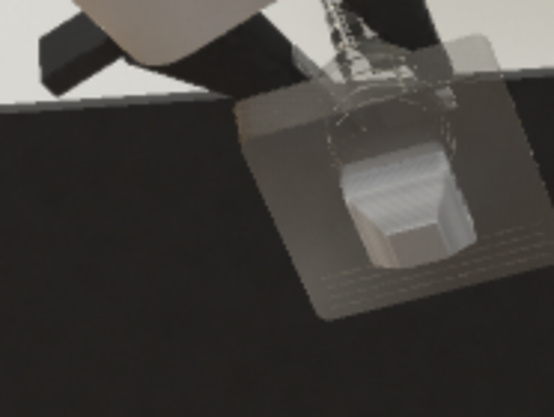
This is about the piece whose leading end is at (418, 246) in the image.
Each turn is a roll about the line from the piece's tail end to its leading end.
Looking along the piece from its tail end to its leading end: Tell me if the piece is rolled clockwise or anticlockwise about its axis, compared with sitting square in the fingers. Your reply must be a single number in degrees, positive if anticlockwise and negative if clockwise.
+19
